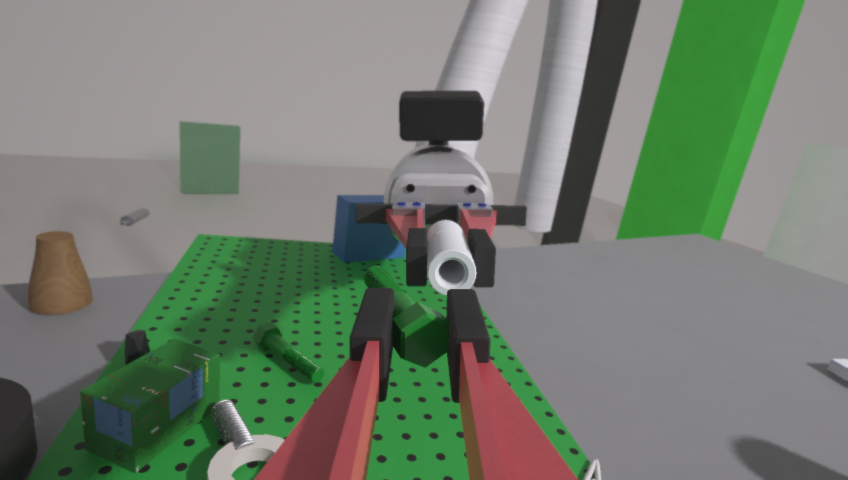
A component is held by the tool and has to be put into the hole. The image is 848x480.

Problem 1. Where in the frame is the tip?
[375, 276]
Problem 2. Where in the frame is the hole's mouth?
[451, 273]
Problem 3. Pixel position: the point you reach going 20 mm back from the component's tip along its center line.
[392, 298]
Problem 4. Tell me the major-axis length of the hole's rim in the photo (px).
27 px
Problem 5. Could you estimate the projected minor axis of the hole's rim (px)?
25 px
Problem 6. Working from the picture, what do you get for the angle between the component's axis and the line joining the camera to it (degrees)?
24°
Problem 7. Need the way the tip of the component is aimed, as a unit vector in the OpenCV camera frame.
[-0.33, -0.25, 0.91]
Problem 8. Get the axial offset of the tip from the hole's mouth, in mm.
8.4 mm
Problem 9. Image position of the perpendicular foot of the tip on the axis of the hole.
[453, 281]
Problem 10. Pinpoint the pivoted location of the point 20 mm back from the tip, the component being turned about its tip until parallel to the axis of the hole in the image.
[368, 298]
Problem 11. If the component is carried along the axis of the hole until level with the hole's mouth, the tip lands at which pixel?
[377, 269]
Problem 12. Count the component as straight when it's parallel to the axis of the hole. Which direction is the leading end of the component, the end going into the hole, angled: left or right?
left
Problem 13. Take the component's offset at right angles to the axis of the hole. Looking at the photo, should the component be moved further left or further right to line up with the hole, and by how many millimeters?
Further right, 25.5 mm
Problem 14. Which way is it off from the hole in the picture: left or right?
Left
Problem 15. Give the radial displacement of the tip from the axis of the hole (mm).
25.5 mm
